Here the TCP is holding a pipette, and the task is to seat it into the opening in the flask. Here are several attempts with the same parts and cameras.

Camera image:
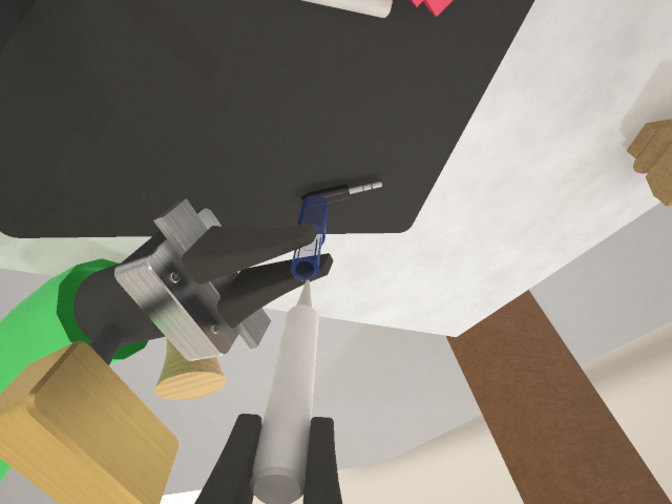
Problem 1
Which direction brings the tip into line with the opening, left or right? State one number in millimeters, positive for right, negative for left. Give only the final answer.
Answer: -2.1
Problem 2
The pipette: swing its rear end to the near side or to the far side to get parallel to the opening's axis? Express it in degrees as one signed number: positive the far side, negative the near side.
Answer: 4
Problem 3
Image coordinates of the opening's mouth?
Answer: [304, 269]
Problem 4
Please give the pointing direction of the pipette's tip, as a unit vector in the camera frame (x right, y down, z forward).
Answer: [0.00, -0.40, 0.92]

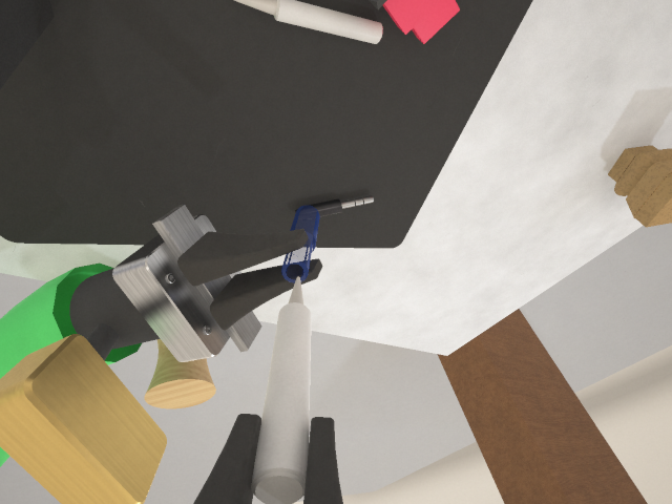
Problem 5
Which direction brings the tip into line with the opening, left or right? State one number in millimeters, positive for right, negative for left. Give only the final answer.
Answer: -2.2
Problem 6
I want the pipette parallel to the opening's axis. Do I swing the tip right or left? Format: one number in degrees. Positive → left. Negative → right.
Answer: -3
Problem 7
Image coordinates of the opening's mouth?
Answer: [294, 271]
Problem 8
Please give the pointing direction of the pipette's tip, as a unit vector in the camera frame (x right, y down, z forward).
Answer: [-0.05, -0.41, 0.91]

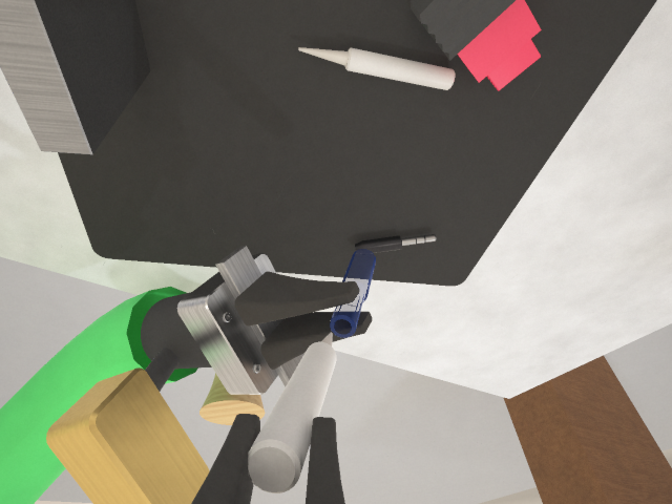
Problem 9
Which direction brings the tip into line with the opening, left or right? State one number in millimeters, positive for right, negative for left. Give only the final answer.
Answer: 3.9
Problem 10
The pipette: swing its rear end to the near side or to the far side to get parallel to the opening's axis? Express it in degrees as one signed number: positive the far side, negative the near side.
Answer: 18
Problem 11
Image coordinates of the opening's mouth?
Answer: [342, 327]
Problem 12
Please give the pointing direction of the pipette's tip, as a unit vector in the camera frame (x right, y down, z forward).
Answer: [0.12, -0.09, 0.99]
